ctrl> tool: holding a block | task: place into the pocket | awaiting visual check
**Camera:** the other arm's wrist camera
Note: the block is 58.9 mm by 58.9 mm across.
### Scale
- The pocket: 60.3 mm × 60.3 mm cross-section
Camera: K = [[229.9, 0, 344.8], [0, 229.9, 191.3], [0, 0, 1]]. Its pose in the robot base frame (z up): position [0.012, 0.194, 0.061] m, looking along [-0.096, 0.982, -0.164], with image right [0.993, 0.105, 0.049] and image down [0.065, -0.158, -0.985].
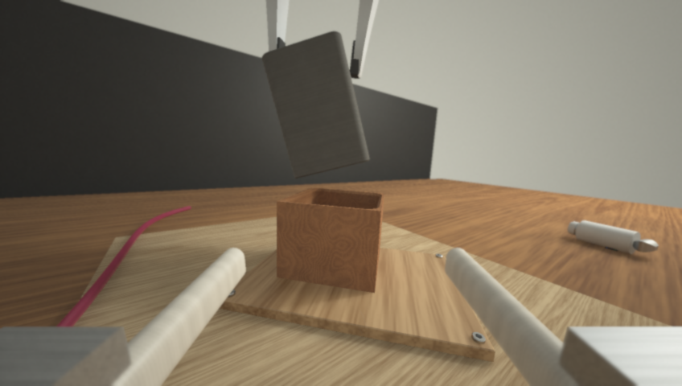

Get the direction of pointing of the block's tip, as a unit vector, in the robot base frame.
[0.29, 0.00, -0.96]
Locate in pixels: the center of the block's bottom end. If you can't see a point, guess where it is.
(335, 168)
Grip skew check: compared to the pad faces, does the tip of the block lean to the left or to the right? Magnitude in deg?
21° right
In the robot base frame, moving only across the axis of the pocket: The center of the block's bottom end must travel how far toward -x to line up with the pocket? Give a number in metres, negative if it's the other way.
-0.0065
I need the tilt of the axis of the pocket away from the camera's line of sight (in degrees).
79
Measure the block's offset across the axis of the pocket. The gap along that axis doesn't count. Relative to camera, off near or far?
Far
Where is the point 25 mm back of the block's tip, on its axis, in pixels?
(328, 139)
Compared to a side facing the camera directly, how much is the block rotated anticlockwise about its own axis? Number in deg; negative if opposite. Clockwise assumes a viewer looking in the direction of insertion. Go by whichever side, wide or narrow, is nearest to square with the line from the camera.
-8
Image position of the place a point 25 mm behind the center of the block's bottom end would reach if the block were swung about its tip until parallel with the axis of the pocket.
(337, 138)
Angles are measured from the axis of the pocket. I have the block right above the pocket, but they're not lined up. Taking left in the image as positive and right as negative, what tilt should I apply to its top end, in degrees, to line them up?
-17°
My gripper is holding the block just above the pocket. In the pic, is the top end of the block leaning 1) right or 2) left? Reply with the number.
2
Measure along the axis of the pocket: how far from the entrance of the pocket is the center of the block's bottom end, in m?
0.0201 m
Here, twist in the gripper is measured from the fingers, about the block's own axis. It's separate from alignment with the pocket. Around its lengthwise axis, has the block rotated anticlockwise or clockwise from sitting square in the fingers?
anticlockwise
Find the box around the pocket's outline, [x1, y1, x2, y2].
[284, 188, 380, 209]
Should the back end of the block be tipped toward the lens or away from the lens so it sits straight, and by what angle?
Toward the lens, 2°
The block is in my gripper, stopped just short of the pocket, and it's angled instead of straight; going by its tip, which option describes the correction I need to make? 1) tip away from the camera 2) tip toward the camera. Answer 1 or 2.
1
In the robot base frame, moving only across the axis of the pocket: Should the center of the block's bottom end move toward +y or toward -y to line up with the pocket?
-y
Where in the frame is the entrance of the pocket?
(338, 196)
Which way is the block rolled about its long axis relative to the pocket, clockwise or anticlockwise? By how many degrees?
6° anticlockwise
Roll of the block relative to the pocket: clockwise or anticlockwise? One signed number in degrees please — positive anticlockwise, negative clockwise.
6
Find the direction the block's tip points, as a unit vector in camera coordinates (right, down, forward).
[0.24, 0.96, 0.13]
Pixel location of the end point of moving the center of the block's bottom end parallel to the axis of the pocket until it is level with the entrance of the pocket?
(334, 191)
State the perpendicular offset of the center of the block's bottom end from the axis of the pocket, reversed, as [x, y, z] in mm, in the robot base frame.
[6.5, -23.3, 0.0]
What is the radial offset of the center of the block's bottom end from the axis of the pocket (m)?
0.0242
